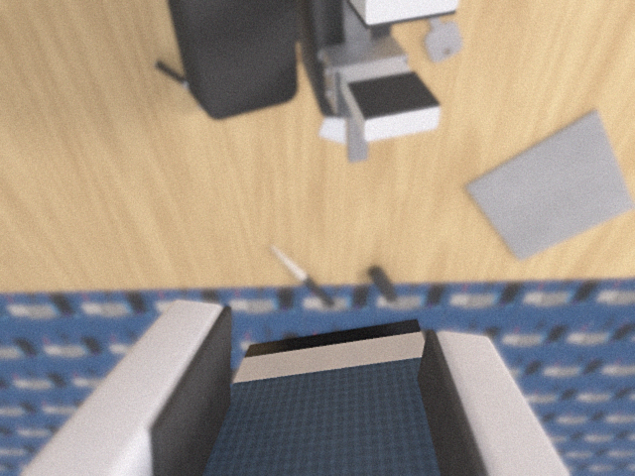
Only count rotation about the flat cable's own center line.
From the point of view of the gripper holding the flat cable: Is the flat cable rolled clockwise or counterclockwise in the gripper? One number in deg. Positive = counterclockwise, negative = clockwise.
18
